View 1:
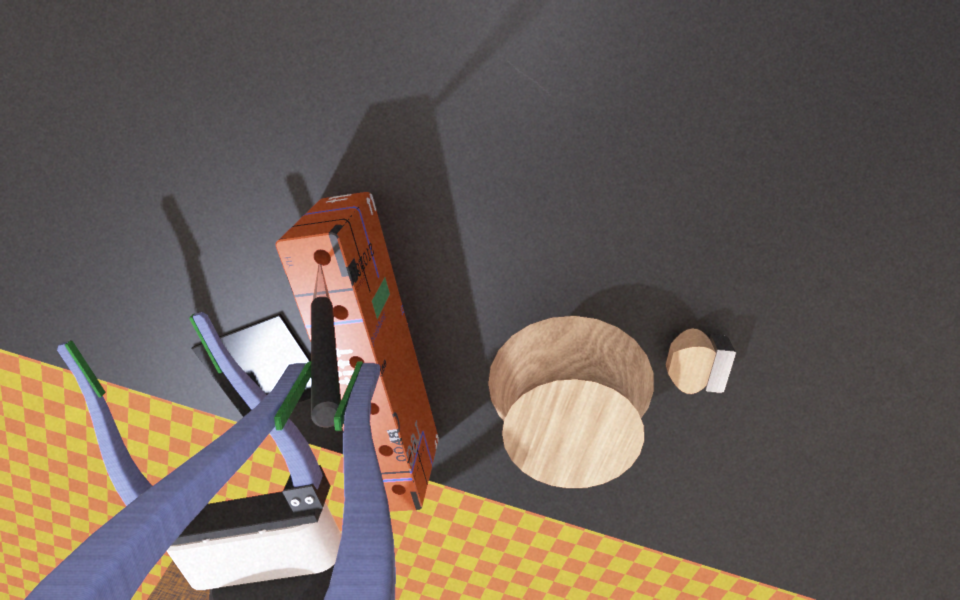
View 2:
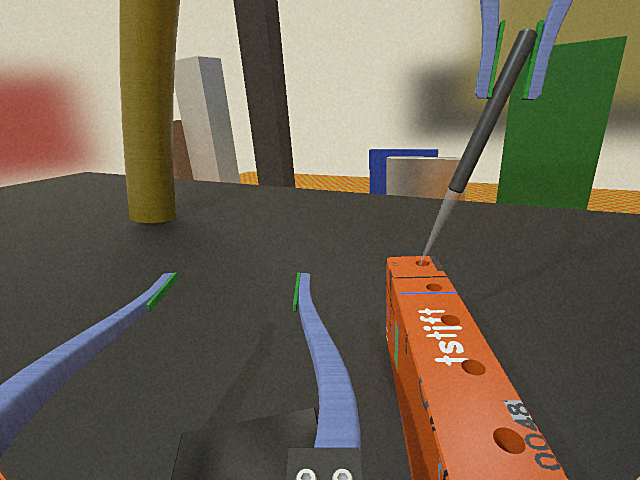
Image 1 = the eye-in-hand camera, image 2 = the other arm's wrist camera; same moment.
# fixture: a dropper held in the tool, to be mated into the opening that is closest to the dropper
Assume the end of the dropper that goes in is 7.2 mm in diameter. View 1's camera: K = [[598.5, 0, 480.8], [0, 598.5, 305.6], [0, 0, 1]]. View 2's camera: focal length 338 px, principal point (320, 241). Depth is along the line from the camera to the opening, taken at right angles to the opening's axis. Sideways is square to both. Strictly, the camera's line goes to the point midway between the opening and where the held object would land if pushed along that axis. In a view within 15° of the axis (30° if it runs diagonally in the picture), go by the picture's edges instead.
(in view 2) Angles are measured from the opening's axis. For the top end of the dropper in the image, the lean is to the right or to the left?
right
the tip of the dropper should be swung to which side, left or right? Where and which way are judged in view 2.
right
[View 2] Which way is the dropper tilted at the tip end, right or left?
Left
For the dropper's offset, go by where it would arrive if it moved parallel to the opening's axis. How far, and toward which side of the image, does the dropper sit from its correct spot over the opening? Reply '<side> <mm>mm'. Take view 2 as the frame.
left 1.2mm
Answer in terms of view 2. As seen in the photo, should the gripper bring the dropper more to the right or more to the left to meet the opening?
It should bring it more to the right.
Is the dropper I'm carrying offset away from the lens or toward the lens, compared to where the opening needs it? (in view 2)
It's offset toward the lens.
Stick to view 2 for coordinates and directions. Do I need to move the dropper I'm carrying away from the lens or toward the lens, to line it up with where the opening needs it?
I need to move it away from the lens.
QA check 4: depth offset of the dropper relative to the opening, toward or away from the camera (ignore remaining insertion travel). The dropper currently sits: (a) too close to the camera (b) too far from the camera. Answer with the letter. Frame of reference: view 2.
a
